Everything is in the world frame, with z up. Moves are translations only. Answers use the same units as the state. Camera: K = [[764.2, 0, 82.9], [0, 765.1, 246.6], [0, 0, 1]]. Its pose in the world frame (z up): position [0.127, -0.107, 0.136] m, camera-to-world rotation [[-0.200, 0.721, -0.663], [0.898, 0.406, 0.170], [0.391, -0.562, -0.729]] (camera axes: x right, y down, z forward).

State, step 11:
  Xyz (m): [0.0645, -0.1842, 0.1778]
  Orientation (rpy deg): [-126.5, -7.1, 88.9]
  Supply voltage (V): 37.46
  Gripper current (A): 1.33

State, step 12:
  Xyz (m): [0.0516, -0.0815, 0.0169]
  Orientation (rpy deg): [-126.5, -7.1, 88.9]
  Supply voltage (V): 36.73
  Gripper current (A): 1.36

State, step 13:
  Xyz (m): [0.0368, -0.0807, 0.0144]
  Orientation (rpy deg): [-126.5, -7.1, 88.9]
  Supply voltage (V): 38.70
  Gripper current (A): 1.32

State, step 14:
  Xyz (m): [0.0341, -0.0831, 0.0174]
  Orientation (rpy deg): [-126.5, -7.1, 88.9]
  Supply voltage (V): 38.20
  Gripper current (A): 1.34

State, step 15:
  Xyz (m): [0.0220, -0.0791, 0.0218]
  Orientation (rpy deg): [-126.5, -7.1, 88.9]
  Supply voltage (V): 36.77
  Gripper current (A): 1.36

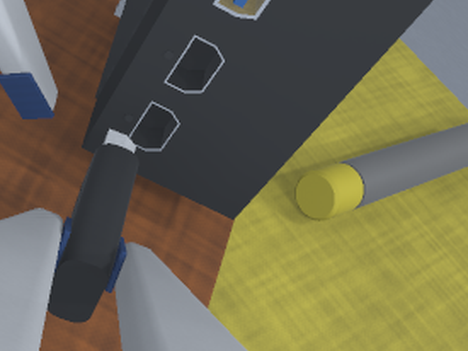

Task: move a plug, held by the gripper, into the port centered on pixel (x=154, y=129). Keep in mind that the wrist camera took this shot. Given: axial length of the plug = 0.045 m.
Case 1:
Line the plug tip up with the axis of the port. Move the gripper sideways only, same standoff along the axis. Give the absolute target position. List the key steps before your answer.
Now at [0.0220, -0.0791, 0.0218]
Move by [0.0000, 0.0064, 0.0050]
x: 0.0220 + 0.0000 = 0.0220
y: -0.0791 + 0.0064 = -0.0727
z: 0.0218 + 0.0050 = 0.0268
So: [0.0220, -0.0727, 0.0268]

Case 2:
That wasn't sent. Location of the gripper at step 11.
[0.0645, -0.1842, 0.1778]
